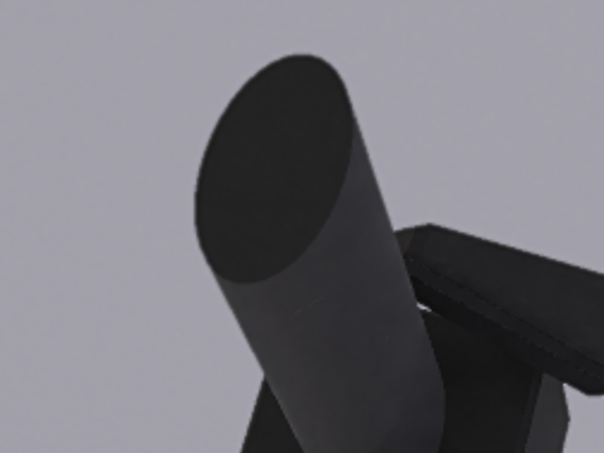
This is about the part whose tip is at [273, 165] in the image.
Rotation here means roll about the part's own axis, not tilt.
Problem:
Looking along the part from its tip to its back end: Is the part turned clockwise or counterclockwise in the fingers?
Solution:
counterclockwise
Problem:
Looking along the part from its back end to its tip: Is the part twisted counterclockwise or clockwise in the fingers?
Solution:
clockwise
